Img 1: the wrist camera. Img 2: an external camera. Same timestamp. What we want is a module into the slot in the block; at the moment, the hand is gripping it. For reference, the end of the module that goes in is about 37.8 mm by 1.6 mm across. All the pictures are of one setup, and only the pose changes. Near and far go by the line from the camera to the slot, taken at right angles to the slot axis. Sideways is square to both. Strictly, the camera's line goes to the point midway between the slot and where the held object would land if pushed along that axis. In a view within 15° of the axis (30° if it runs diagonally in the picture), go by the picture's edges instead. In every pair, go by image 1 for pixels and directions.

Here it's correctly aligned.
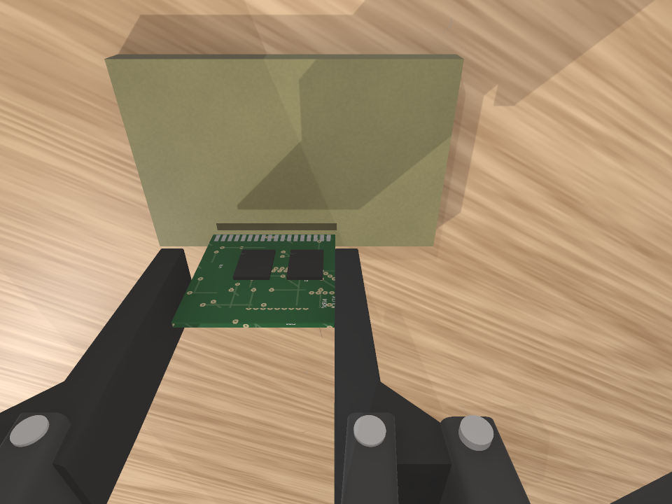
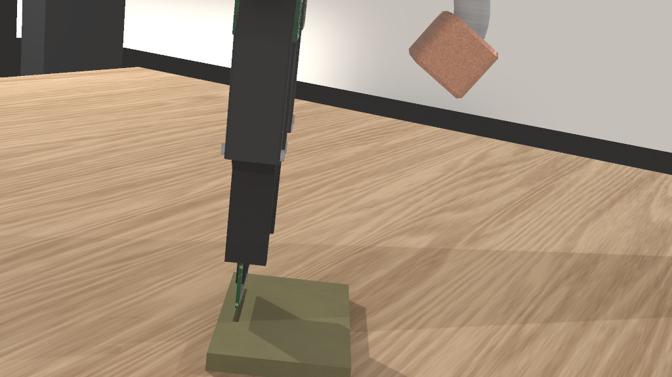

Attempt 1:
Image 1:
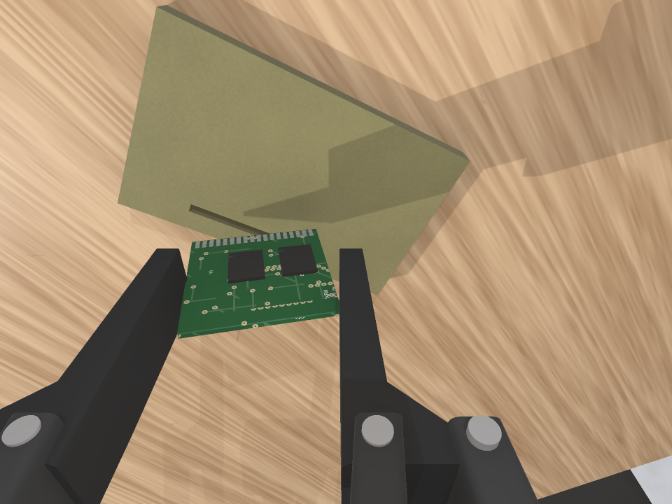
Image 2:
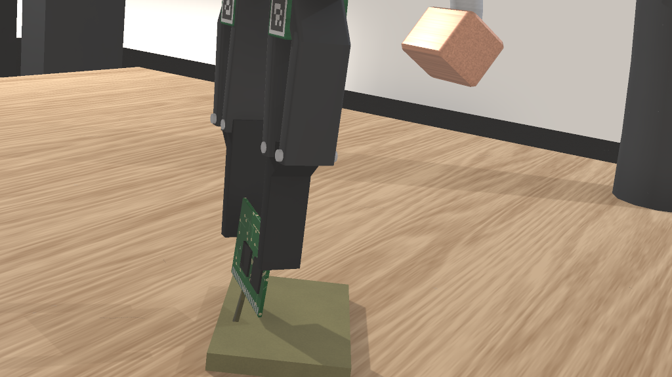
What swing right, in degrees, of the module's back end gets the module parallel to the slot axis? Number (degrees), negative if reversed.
-9
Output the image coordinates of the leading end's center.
(255, 237)
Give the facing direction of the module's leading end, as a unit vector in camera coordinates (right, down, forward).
[-0.20, -0.56, 0.81]

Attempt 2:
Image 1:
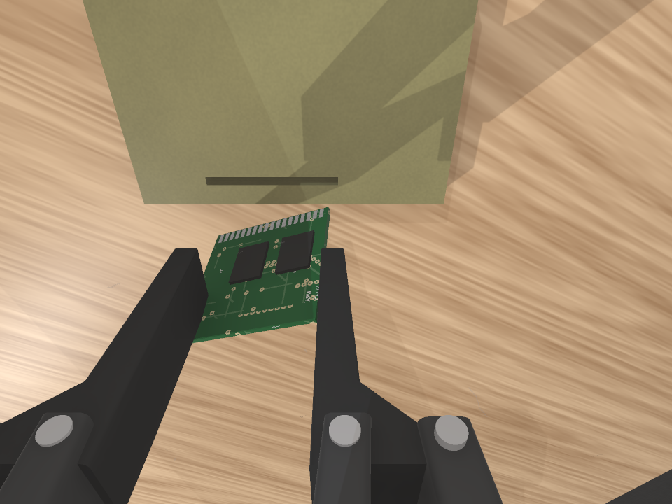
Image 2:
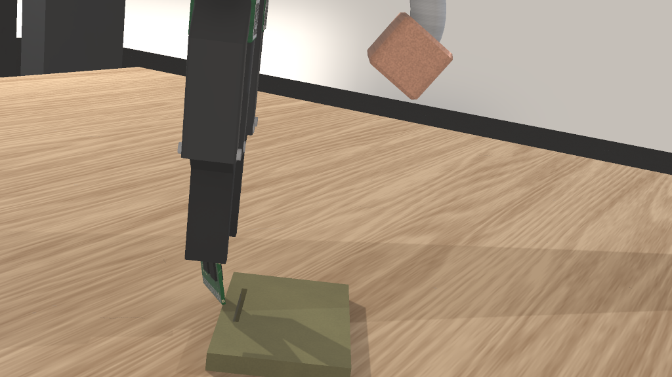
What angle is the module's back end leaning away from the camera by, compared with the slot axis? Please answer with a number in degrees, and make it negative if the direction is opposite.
13
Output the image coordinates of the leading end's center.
(272, 223)
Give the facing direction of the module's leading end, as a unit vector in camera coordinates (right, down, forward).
[0.06, -0.72, 0.69]

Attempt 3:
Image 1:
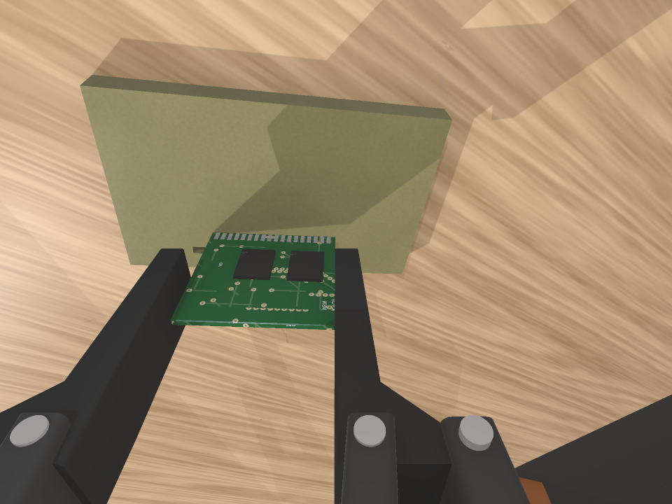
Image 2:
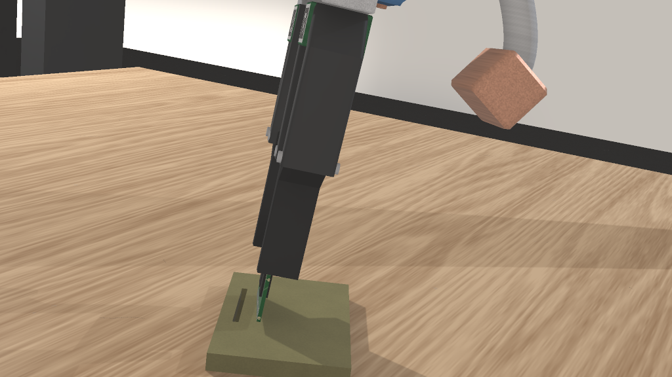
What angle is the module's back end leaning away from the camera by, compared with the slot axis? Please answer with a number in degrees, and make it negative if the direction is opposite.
-6
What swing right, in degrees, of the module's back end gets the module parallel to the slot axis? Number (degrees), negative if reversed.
6
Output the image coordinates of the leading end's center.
(274, 236)
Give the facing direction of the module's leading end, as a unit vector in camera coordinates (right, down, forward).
[0.00, -0.56, 0.83]

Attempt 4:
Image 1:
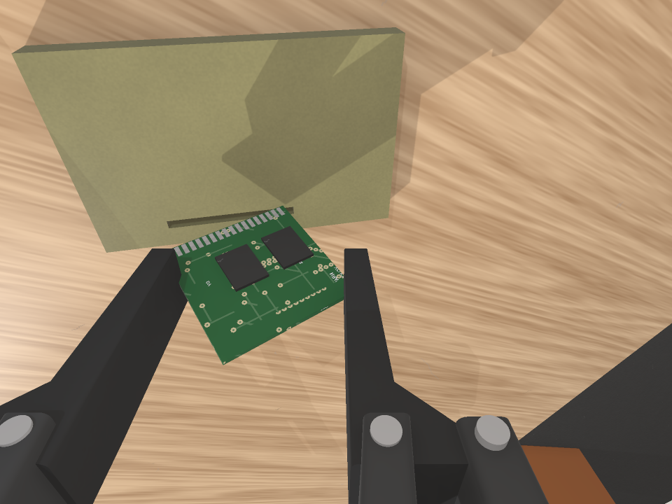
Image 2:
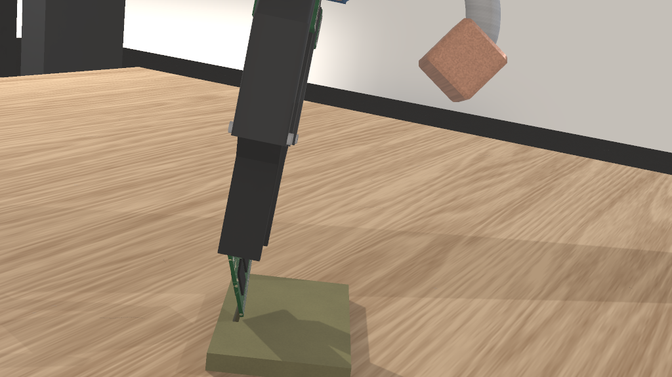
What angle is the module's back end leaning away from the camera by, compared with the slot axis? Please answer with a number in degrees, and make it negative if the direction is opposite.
7
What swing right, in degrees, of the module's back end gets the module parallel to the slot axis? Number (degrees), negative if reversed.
-25
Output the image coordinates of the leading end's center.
(226, 228)
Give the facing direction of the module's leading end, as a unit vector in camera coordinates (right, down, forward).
[-0.57, -0.64, 0.51]

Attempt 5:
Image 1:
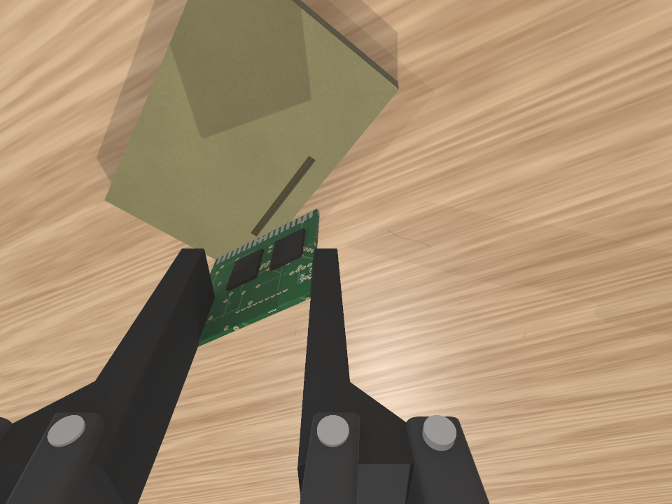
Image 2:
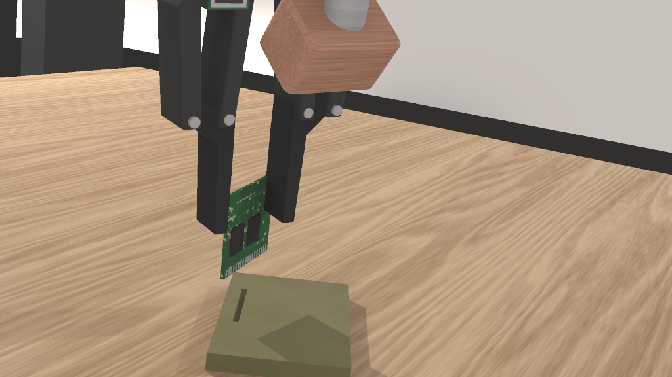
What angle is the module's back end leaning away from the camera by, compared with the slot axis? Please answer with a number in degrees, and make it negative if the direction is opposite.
-6
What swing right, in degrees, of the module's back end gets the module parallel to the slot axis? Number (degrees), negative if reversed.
-2
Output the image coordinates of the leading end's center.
(266, 236)
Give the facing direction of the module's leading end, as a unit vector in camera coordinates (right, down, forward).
[0.00, -0.56, 0.83]
